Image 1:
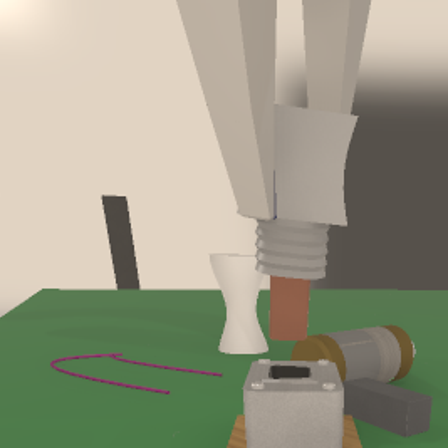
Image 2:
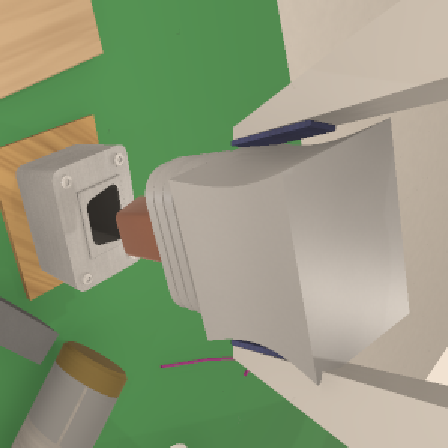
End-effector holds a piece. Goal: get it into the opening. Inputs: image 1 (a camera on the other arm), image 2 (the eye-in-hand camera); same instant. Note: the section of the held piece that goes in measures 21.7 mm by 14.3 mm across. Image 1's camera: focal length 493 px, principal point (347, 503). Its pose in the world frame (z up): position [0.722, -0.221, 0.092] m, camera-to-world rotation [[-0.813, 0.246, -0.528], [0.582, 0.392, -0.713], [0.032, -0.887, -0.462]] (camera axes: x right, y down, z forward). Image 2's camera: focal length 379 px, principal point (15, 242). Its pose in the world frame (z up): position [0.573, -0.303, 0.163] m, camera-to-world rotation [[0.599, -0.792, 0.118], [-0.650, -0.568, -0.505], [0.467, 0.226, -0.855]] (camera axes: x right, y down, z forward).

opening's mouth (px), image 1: (290, 371)
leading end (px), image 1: (288, 332)
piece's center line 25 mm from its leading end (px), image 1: (291, 263)
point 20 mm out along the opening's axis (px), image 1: (288, 319)
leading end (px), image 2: (134, 228)
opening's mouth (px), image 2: (106, 217)
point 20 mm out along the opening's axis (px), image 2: (143, 226)
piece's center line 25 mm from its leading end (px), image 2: (186, 234)
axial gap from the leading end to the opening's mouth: 15.0 mm
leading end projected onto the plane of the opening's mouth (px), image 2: (107, 221)
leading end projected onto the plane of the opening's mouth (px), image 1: (289, 370)
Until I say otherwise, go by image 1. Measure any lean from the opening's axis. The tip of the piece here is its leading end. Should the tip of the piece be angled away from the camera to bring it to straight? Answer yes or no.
no
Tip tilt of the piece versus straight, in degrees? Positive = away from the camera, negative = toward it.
+9°
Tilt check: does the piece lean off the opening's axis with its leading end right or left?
left
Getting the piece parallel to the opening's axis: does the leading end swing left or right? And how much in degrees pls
4° right
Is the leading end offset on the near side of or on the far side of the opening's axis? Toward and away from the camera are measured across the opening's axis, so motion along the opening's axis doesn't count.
far side
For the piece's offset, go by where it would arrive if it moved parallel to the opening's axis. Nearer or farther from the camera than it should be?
farther
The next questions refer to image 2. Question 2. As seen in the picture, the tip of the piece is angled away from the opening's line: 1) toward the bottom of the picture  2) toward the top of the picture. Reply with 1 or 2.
1
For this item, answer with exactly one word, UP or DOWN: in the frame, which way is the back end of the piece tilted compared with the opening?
UP
